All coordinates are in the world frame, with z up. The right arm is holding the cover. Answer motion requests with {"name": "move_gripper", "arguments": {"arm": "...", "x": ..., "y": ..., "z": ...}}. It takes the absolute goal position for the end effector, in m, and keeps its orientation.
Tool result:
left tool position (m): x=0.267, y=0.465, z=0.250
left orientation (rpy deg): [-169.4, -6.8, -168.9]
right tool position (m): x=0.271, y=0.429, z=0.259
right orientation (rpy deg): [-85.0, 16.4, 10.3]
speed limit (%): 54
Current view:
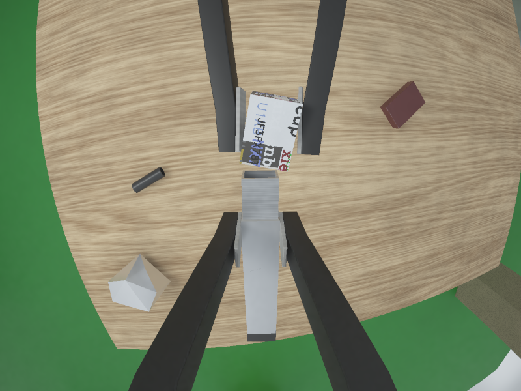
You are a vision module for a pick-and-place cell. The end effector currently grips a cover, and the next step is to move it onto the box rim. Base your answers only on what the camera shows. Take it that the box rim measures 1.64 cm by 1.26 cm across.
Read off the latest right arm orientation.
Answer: [-85.0, 16.4, 10.3]
